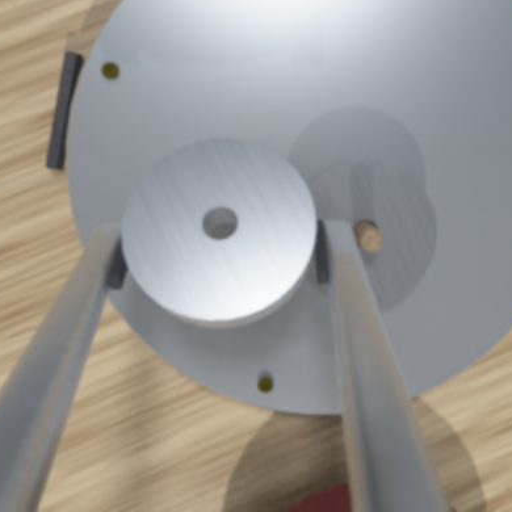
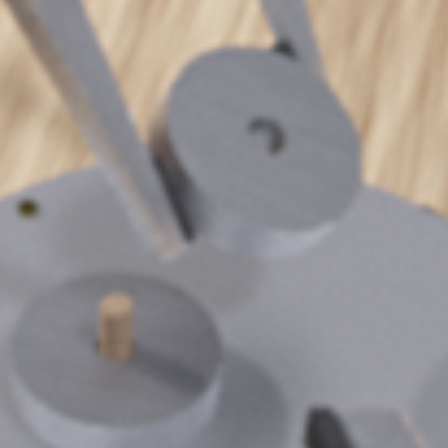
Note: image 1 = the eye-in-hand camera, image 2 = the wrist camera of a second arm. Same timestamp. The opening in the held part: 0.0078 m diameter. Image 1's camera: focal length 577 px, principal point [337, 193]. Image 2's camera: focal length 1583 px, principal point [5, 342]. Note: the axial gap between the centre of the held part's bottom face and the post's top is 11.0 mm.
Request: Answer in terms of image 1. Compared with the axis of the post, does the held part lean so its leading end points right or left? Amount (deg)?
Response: 1.0° right
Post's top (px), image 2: [117, 303]

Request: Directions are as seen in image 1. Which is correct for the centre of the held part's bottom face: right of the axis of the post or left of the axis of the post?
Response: Left

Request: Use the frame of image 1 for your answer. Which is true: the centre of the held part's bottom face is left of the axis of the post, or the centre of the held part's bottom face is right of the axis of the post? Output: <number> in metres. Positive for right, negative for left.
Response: -0.0360
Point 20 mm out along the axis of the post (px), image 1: [386, 253]
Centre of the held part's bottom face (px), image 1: [225, 238]
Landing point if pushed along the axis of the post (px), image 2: [237, 206]
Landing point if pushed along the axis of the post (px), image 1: [229, 232]
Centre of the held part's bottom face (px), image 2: [242, 164]

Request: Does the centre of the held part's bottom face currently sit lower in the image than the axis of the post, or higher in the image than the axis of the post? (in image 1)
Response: Higher

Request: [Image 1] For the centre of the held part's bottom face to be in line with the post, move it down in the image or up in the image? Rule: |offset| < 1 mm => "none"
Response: Down

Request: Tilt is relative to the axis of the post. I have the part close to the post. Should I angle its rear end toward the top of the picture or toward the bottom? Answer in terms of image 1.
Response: Bottom

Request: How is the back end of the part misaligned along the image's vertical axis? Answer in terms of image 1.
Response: Tilted up
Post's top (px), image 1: [372, 240]
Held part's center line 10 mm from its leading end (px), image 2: [265, 137]
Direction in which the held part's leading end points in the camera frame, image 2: [-0.32, 0.42, 0.85]
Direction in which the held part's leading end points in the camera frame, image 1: [-0.07, 0.38, 0.92]
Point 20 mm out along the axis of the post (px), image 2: [119, 225]

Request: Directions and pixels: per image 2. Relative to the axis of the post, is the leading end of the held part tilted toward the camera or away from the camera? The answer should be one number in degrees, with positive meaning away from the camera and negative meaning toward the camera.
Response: +14.1

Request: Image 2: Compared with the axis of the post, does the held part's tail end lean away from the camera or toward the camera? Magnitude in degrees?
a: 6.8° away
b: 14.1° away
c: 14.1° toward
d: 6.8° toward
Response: c
